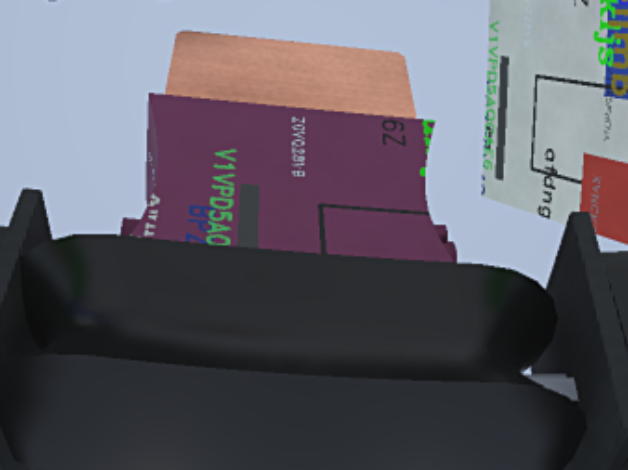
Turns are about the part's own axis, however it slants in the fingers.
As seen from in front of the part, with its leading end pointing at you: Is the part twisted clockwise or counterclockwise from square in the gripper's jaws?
counterclockwise

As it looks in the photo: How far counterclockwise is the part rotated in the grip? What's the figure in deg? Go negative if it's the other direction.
-6

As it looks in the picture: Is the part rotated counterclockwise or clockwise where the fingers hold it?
clockwise

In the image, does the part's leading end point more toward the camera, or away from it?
away

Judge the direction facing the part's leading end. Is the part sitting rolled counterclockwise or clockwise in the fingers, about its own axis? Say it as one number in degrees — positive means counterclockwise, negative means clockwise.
+6
